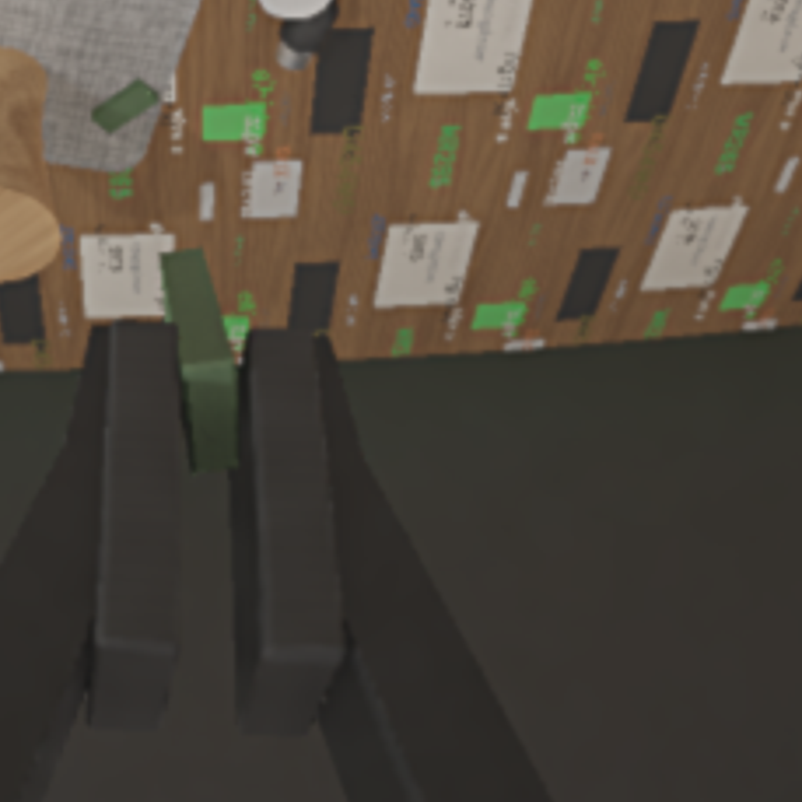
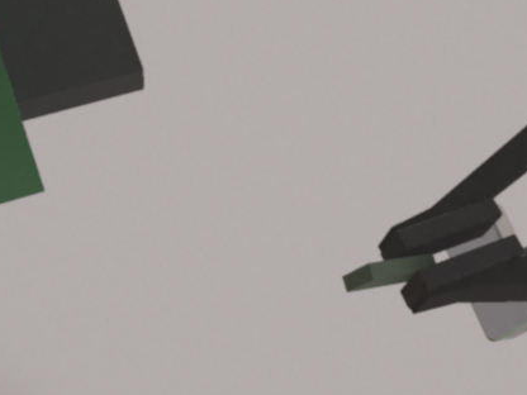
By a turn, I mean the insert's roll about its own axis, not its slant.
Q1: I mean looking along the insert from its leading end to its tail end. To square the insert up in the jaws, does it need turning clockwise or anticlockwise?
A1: Anticlockwise
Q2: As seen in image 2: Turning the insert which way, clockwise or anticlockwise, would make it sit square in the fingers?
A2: Anticlockwise
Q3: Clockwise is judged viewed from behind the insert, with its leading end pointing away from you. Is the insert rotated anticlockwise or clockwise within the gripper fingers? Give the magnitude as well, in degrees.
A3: Anticlockwise, 10°
